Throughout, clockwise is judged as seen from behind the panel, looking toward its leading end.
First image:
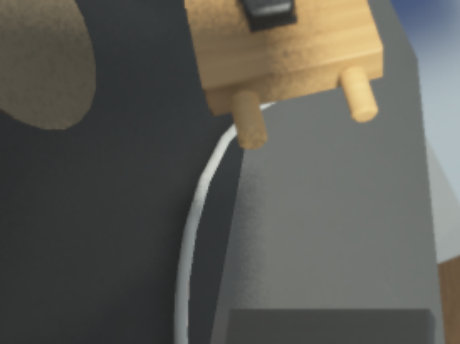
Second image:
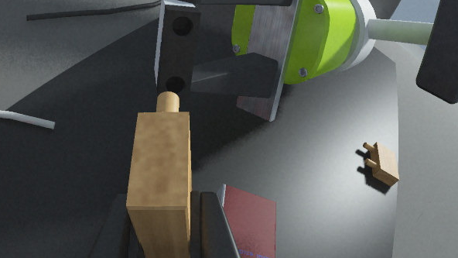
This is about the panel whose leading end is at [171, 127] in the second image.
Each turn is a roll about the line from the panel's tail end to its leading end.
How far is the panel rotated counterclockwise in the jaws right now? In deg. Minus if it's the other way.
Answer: 0
